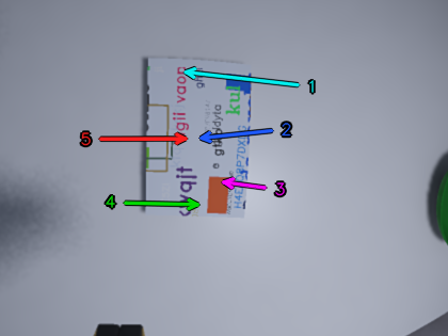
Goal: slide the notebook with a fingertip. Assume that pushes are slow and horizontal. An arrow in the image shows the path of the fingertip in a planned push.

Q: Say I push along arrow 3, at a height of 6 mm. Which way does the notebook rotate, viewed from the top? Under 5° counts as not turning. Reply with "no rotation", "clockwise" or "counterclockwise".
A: clockwise

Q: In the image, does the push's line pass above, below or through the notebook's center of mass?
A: Below it

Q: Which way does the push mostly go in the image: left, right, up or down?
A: left

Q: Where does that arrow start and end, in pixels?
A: From (264, 187) to (224, 182)
